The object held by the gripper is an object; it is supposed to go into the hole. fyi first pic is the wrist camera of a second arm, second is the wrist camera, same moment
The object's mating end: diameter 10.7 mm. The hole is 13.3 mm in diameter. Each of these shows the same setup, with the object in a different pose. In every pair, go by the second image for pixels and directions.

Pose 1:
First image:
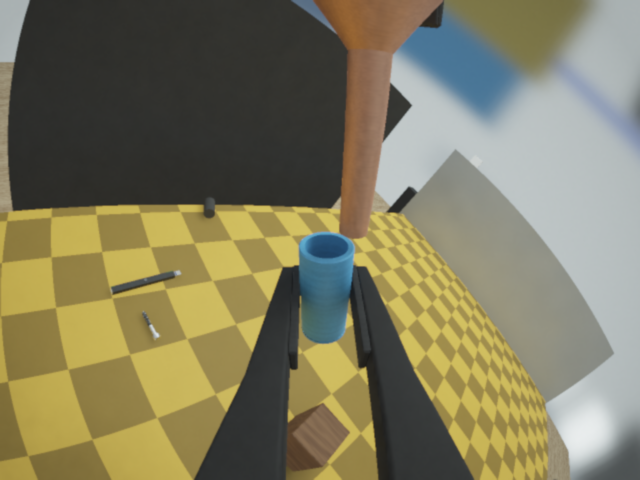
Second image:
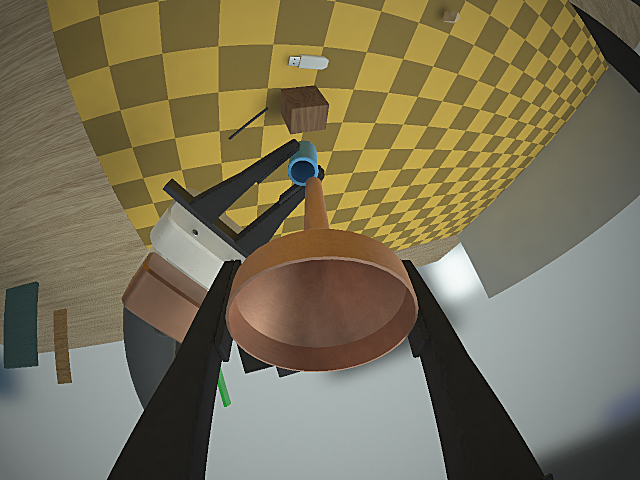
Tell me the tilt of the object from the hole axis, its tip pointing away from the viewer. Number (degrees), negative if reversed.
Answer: -2

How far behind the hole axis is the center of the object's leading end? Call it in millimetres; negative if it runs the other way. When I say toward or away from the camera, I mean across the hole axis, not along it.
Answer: 5

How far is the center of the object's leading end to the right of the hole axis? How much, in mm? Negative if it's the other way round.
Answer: 6

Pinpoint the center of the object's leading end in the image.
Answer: (313, 183)

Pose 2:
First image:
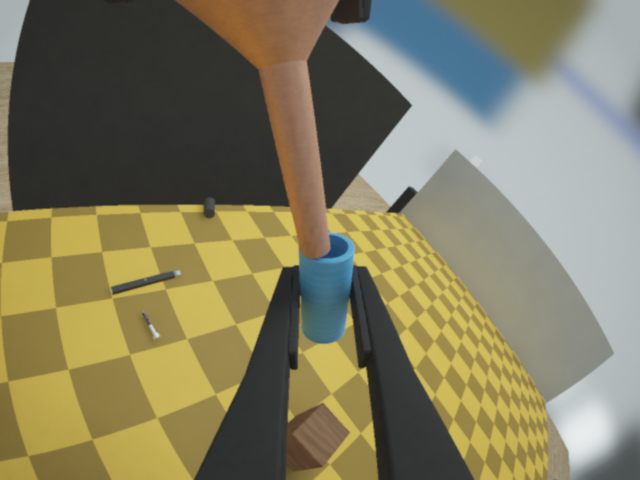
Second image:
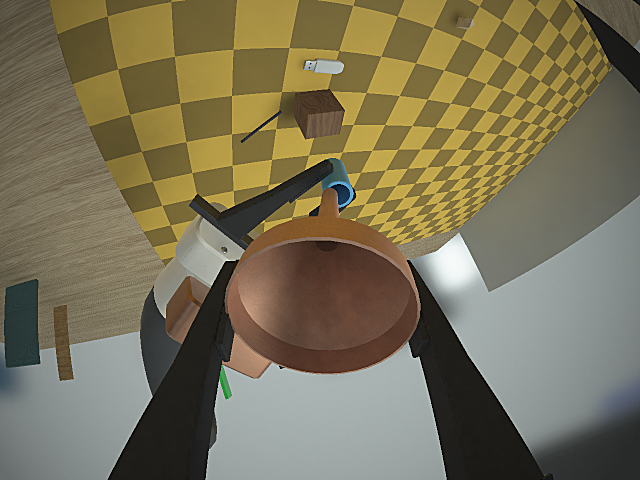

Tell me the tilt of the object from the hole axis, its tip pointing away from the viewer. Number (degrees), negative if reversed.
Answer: 7

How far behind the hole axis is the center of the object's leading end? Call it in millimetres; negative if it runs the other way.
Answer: -1

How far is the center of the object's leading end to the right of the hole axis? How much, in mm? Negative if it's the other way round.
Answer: -5

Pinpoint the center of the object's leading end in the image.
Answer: (329, 195)

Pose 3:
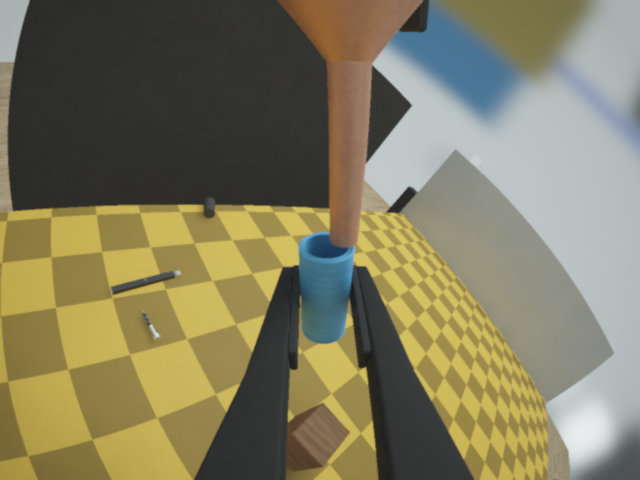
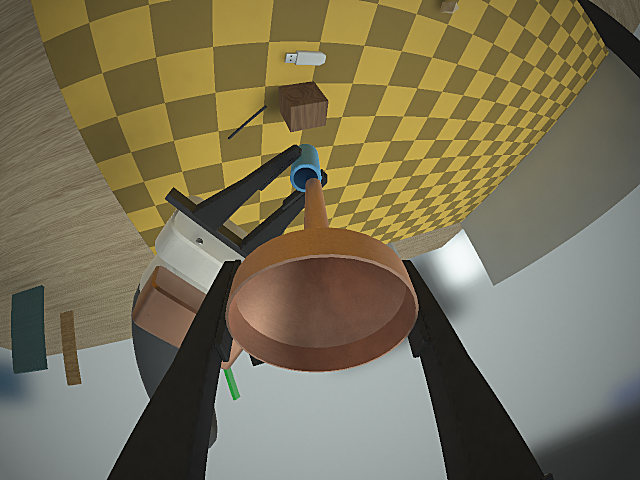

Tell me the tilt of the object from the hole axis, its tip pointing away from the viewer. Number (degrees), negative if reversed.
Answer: 1

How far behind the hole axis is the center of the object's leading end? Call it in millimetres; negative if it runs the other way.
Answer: 3

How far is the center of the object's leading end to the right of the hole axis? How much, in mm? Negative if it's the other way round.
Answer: 4

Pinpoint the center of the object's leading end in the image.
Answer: (313, 185)
